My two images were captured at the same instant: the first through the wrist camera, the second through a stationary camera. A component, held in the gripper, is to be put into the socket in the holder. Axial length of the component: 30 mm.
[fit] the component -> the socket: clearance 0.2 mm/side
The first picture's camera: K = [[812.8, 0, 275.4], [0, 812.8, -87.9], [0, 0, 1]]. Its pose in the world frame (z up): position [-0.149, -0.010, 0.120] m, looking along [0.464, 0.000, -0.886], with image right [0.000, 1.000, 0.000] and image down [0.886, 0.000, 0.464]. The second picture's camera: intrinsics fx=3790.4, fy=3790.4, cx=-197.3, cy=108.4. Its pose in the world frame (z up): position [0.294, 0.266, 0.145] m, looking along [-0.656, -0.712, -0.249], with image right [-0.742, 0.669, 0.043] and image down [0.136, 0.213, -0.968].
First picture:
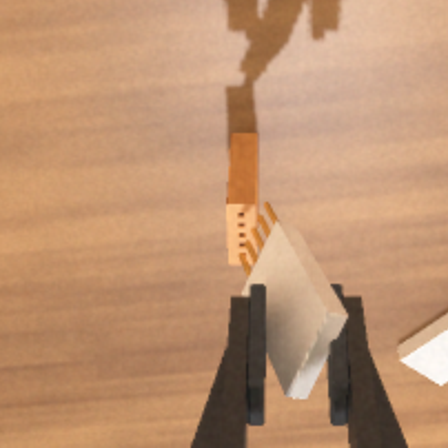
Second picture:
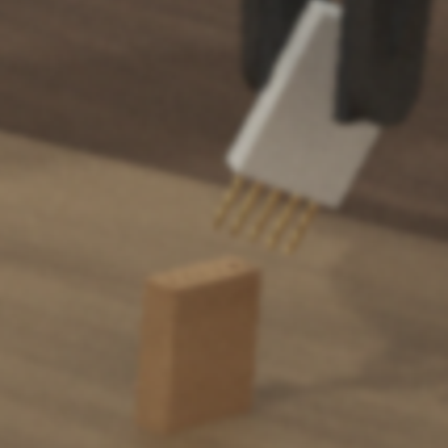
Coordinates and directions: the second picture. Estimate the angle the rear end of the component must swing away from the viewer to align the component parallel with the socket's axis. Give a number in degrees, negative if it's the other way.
3
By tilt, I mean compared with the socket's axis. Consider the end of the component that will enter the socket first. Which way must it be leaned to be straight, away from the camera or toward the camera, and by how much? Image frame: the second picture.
Toward the camera, 3°
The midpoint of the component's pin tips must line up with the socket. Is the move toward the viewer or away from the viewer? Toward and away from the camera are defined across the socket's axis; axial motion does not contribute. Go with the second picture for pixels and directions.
toward
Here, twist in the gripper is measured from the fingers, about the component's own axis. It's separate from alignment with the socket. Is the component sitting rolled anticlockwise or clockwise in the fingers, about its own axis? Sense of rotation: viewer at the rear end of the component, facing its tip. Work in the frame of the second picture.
clockwise
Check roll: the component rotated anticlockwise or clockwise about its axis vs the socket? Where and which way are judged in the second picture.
clockwise
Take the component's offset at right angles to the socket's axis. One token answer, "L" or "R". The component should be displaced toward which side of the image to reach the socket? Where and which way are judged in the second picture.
L
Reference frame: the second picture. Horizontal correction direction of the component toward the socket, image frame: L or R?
L
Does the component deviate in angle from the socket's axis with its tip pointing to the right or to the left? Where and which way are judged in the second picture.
left
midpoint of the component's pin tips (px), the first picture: [253, 229]
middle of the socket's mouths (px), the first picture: [241, 235]
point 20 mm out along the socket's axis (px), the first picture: [237, 338]
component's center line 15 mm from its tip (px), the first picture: [282, 286]
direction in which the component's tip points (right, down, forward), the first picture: [-0.32, -0.24, 0.92]
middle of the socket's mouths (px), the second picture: [203, 272]
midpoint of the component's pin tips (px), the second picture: [251, 241]
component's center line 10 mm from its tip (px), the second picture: [290, 169]
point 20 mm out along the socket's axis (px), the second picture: [215, 107]
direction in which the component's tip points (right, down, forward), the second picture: [-0.42, 0.85, 0.32]
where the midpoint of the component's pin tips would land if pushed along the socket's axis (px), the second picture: [249, 269]
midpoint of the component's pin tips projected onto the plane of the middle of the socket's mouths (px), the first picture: [254, 213]
